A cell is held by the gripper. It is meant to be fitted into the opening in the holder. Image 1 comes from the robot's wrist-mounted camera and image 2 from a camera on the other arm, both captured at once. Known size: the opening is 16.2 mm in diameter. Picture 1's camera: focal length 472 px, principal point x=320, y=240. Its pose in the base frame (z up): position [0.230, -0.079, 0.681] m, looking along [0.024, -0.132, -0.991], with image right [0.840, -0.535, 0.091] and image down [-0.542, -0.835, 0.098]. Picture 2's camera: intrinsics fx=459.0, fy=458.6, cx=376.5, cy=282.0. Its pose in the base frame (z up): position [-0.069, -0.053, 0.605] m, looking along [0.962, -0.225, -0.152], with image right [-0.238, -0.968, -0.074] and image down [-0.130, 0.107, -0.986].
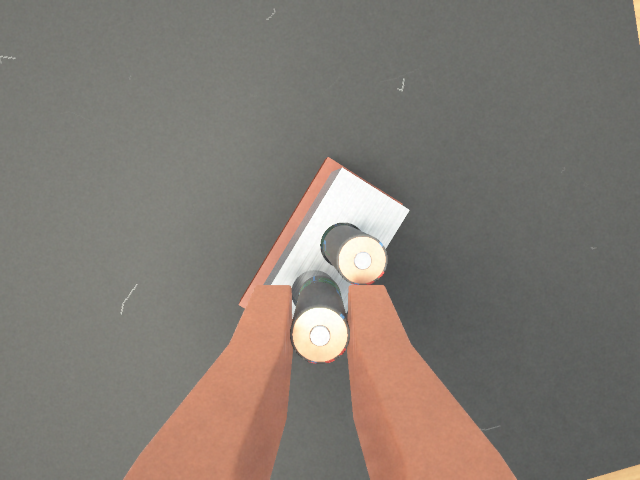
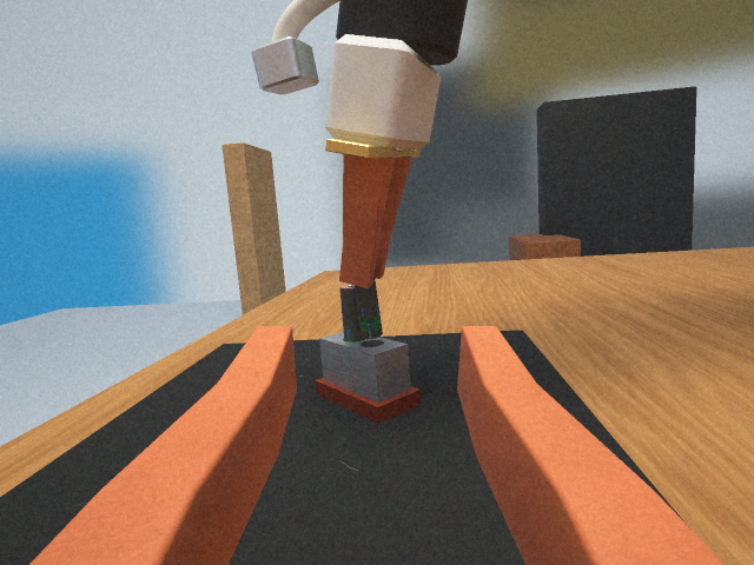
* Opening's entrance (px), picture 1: x=314, y=292
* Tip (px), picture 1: x=320, y=296
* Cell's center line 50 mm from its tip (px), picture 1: x=320, y=334
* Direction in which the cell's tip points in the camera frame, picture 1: [0.00, -0.06, 1.00]
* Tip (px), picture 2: x=372, y=335
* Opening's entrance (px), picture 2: x=372, y=343
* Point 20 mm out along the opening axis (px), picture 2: x=369, y=314
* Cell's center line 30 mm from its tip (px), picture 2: x=366, y=292
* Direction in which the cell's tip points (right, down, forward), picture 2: [0.13, 0.97, 0.22]
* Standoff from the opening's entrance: 5 mm
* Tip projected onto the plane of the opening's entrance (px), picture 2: x=372, y=342
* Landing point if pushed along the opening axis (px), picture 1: x=318, y=292
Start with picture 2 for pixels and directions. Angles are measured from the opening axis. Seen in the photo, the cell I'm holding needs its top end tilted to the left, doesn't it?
No
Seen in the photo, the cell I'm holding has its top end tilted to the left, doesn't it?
Yes
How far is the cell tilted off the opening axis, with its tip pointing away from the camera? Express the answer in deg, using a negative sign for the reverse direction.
4
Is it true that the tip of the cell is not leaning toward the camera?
Yes
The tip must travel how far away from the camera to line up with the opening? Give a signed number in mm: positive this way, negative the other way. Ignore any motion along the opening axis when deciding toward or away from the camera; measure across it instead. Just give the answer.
-1
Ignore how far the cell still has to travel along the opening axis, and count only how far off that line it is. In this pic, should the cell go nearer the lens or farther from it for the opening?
Nearer
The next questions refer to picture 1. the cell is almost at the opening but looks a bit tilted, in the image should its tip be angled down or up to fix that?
its tip should be angled up.
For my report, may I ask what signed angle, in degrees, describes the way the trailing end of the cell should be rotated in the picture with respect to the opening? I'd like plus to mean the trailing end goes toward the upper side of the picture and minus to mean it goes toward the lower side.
-2°
